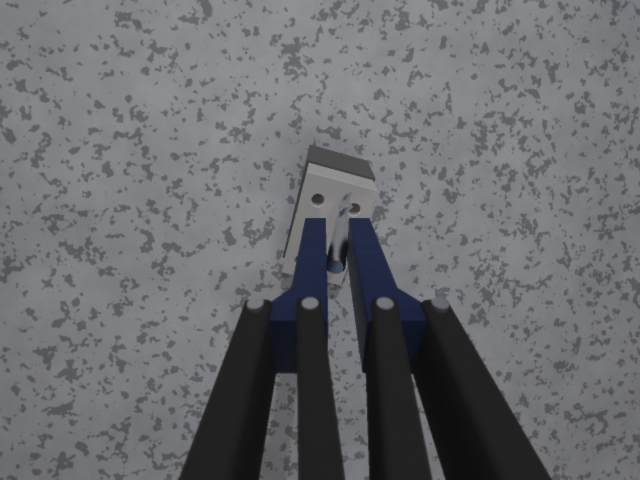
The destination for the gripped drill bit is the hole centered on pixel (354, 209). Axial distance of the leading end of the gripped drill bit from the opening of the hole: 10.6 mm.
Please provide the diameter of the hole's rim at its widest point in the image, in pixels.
13
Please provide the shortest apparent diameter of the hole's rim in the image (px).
11
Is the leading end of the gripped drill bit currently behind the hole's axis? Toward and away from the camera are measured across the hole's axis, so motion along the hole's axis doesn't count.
no
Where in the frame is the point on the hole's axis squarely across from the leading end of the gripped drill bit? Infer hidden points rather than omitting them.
(355, 216)
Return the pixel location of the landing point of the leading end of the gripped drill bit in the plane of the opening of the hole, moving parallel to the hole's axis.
(346, 190)
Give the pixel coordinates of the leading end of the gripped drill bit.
(347, 196)
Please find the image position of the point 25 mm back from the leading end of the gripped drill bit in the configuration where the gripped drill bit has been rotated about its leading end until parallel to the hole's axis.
(350, 213)
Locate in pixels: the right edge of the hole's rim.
(360, 208)
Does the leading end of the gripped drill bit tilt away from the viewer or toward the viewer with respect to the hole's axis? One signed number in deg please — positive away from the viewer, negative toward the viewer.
2.0
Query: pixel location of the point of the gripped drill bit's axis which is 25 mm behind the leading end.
(344, 213)
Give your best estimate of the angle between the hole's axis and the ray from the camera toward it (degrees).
25.3
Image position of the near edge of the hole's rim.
(352, 204)
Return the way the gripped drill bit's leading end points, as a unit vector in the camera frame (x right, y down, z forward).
[0.15, -0.50, 0.85]
